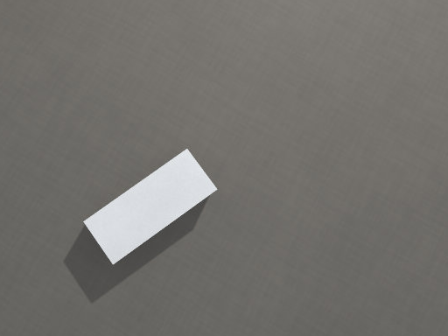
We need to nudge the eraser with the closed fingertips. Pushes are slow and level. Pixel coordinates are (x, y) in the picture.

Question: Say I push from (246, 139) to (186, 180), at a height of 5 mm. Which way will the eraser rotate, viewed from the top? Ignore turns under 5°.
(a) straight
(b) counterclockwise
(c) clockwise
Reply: a

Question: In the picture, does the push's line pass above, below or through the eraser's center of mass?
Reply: Through it

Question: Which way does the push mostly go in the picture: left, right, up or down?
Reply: left
